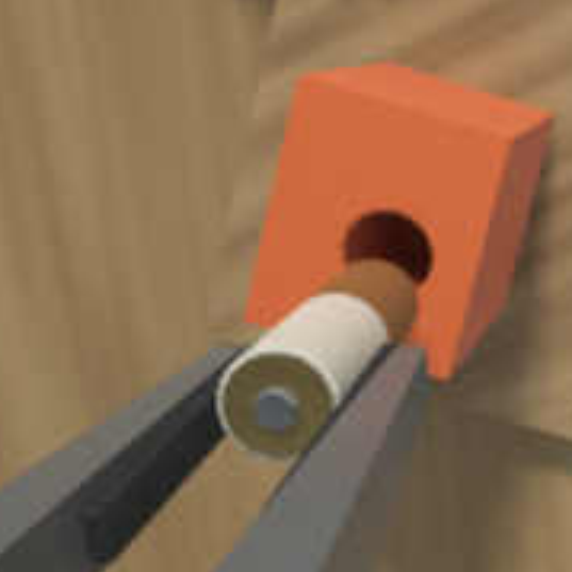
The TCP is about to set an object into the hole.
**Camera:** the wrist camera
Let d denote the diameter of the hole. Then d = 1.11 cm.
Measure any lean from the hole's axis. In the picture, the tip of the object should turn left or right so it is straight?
right
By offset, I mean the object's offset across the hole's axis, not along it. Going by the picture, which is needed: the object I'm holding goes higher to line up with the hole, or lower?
higher
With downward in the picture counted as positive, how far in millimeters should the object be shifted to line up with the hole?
-4.0 mm
